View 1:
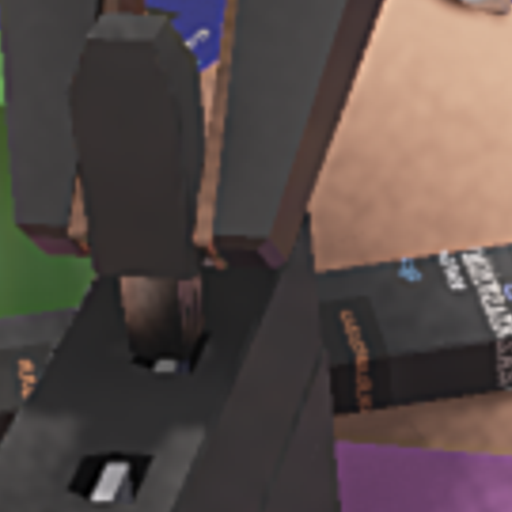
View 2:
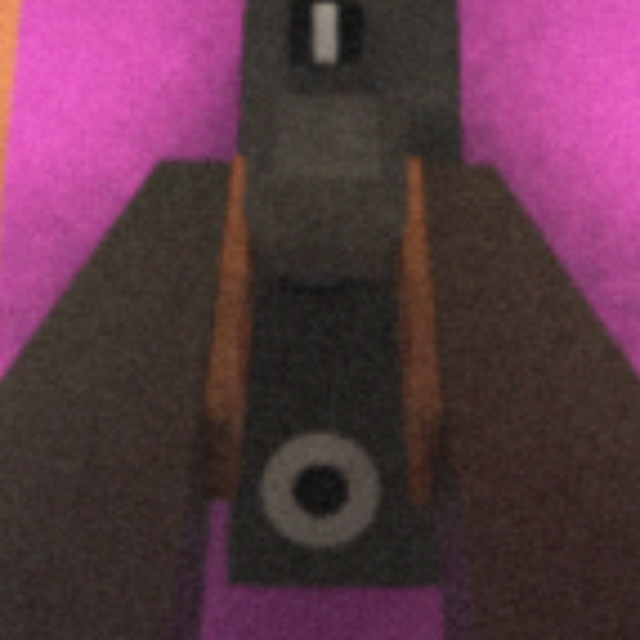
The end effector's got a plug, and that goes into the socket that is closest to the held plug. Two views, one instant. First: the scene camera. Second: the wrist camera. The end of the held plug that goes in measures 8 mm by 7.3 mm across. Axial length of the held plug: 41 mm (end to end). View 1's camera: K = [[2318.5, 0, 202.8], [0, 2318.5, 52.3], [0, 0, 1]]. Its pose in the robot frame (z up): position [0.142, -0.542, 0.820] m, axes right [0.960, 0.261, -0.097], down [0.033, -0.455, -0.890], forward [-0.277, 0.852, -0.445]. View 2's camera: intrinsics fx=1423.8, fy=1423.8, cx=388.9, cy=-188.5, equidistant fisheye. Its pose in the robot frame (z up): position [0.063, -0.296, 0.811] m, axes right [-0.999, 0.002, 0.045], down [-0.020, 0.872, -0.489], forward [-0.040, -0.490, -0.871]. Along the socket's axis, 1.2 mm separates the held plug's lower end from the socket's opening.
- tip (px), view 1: (166, 342)
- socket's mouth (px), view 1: (169, 350)
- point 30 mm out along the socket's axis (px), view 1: (142, 127)
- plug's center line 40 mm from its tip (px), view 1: (128, 38)
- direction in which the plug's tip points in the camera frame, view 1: [0.10, 0.89, 0.44]
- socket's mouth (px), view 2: (323, 252)
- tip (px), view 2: (325, 249)
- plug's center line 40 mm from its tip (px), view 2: (326, 141)
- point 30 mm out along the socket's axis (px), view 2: (323, 179)
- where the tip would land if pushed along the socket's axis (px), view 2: (325, 251)
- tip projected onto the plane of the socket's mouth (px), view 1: (167, 350)
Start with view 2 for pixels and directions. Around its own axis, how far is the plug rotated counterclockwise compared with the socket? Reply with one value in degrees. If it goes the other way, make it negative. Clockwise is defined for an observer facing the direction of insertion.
0
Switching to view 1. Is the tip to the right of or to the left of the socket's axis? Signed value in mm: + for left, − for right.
0.3
